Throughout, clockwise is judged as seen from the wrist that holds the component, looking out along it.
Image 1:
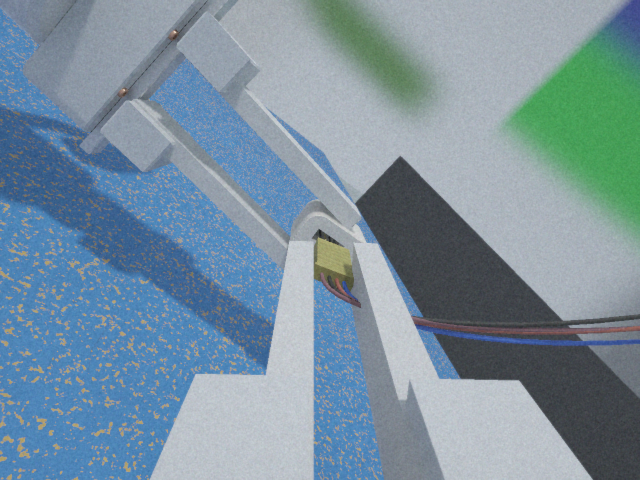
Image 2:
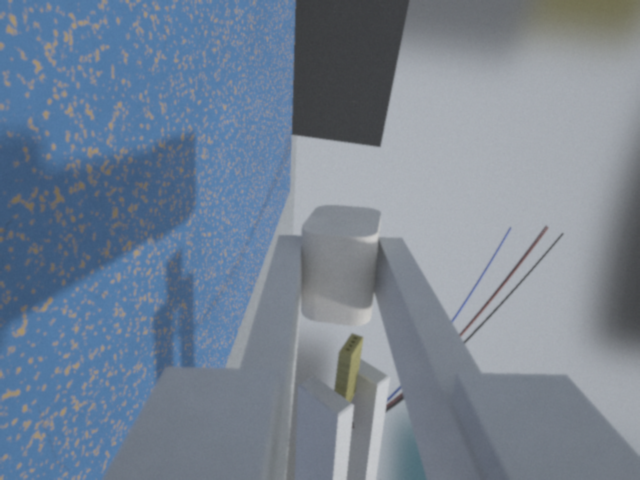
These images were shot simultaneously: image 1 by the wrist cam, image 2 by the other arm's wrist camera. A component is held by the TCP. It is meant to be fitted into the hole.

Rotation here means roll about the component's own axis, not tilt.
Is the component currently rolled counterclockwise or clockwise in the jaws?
Clockwise
